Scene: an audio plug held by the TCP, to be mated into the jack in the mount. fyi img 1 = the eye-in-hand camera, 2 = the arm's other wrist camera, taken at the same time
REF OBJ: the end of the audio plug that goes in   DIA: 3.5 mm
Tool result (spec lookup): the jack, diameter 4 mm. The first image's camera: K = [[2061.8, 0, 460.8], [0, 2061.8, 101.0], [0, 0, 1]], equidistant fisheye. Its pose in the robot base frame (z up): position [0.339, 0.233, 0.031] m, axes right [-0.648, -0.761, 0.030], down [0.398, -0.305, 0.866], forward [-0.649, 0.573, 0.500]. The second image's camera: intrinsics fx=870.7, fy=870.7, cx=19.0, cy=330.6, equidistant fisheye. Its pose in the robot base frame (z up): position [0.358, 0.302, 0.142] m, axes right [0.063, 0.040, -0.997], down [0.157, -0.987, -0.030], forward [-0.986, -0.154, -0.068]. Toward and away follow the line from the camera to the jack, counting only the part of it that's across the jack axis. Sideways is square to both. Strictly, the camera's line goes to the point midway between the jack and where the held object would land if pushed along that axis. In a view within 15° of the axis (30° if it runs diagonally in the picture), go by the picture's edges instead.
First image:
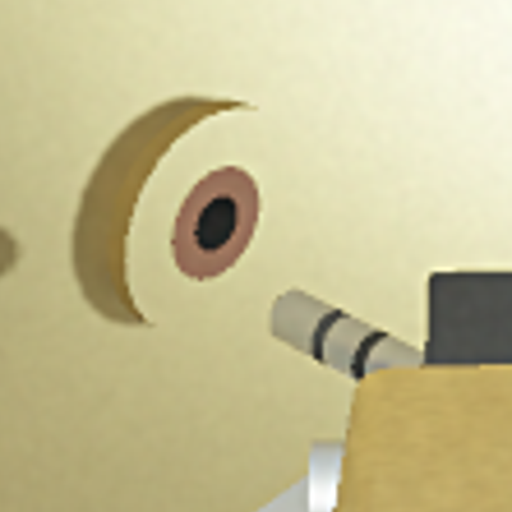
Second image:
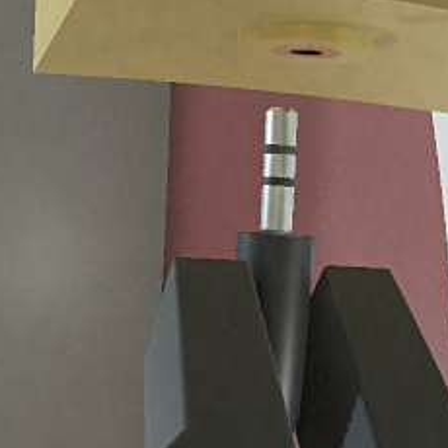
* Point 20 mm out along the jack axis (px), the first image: (448, 337)
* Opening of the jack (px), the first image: (216, 223)
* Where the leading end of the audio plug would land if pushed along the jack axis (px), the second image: (283, 47)
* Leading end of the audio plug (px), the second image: (281, 108)
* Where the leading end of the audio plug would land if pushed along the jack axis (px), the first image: (207, 272)
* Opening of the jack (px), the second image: (306, 52)

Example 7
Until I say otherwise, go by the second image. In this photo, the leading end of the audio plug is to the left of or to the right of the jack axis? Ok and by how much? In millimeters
2.6 mm left

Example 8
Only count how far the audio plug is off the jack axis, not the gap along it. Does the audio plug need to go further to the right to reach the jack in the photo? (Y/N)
Y

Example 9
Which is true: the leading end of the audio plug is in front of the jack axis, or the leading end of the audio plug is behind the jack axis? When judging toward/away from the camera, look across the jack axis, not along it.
In front

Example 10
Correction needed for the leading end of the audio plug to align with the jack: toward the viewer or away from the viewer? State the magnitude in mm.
2.3 mm away
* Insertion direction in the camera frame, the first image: [-0.76, -0.30, 0.57]
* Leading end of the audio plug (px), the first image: (282, 311)
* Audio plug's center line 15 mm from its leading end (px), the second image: (275, 243)
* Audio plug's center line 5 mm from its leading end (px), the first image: (339, 340)

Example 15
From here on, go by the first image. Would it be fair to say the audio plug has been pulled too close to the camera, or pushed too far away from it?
pushed

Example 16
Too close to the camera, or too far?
Too far.
